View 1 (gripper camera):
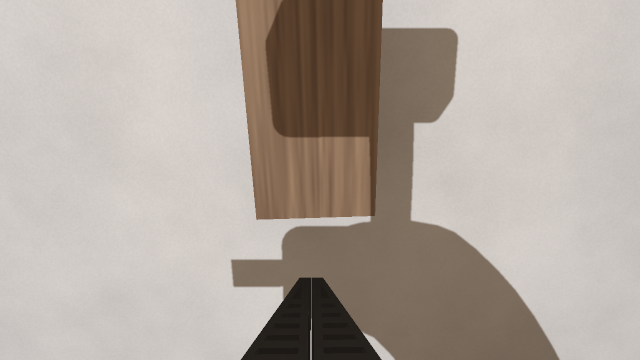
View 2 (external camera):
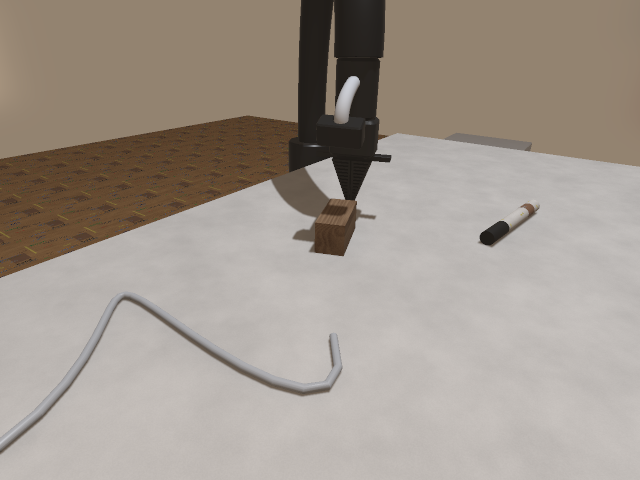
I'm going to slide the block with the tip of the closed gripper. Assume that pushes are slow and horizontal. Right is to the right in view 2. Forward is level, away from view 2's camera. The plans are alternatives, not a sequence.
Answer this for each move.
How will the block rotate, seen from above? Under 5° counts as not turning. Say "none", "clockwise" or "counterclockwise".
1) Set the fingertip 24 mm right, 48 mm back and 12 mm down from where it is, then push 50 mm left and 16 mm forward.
counterclockwise
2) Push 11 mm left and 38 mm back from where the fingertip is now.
none
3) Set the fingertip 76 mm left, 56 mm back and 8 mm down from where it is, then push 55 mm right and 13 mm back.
none
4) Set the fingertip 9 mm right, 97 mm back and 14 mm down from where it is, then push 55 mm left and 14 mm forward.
clockwise
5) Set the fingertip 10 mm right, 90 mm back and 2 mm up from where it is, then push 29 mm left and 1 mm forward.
clockwise
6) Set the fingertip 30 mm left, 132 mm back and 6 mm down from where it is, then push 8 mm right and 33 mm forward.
none
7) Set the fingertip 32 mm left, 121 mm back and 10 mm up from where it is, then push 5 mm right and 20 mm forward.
none
